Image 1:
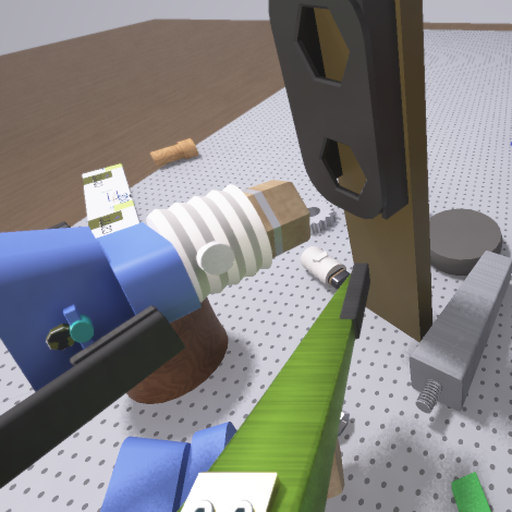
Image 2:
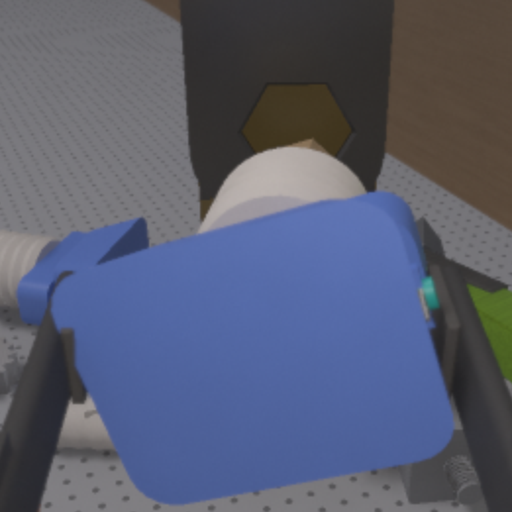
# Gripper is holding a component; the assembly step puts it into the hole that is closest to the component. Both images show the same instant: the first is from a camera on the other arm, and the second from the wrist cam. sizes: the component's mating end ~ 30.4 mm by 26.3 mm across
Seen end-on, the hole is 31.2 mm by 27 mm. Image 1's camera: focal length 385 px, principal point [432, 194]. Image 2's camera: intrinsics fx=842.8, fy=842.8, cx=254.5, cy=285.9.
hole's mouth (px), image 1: [341, 169]
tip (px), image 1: [293, 208]
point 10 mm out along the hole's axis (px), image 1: [324, 178]
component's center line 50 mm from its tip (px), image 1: [159, 264]
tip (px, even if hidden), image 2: [299, 194]
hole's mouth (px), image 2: [296, 133]
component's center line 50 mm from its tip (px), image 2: [276, 278]
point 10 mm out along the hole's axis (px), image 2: [297, 146]
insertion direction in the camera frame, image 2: [0.04, -0.51, 0.86]
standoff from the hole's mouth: 29 mm
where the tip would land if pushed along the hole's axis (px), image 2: [298, 151]
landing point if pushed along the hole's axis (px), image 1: [344, 179]
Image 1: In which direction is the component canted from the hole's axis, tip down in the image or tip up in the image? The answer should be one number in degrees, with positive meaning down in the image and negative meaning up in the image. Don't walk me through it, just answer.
7
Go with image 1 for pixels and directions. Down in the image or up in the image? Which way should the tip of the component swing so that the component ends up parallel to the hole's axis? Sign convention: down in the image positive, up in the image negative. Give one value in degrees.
-7
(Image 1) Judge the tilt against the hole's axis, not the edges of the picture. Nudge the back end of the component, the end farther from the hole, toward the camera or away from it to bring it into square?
Toward the camera
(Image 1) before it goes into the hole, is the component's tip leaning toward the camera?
yes
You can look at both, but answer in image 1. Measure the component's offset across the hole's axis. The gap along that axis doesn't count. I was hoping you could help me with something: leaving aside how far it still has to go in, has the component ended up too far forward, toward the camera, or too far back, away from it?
back
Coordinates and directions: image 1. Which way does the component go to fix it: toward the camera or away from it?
Toward the camera, 3 mm.
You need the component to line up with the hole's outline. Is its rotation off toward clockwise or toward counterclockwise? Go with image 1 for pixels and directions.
It's off toward counterclockwise.
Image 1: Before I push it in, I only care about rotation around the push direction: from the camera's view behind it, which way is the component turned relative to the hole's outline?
Counterclockwise
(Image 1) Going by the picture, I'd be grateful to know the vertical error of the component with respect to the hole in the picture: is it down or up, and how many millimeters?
Down, 5 mm
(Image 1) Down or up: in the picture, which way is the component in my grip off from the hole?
down
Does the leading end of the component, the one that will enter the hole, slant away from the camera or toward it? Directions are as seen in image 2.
away
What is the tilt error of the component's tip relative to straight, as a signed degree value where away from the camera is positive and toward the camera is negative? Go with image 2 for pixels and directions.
+5°
